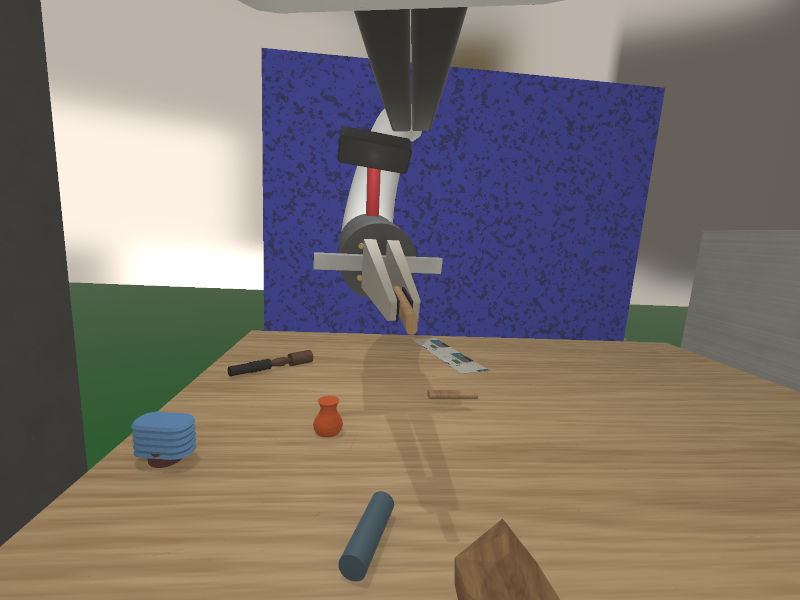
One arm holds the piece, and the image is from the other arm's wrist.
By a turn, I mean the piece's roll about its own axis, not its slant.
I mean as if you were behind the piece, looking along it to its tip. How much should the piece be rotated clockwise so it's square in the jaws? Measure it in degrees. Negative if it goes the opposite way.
-4

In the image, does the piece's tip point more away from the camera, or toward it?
Toward
